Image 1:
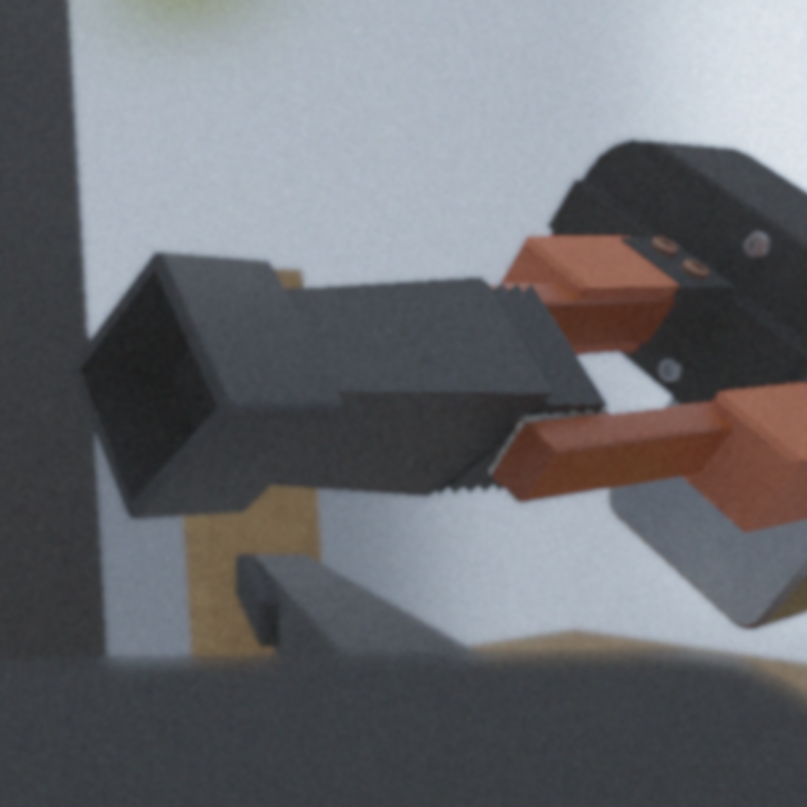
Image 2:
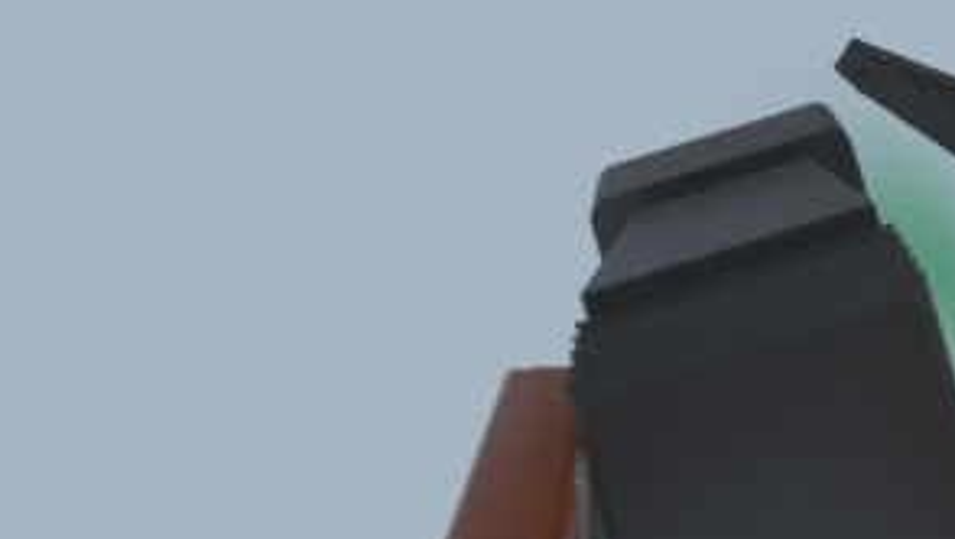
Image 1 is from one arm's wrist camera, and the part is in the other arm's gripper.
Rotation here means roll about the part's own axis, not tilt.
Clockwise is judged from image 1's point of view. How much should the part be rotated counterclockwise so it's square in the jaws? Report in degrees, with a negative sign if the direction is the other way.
16
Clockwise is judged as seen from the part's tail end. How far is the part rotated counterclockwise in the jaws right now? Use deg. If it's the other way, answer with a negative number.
16
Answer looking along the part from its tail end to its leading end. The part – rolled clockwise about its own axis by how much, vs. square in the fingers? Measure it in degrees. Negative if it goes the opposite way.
-16
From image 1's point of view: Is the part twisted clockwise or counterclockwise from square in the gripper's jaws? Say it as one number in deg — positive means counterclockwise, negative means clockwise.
-16
